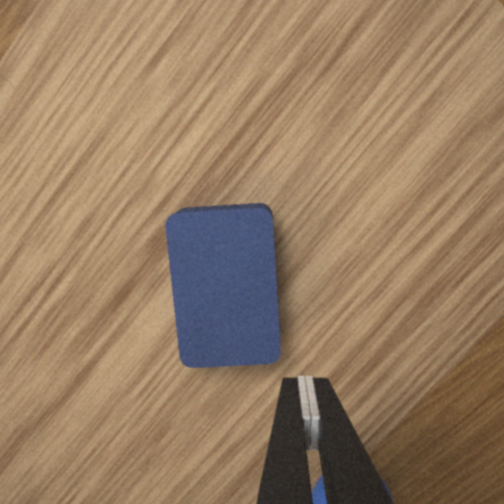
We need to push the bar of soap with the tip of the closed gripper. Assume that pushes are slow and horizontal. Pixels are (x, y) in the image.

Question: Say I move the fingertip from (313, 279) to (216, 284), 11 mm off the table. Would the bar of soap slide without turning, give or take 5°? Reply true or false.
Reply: true
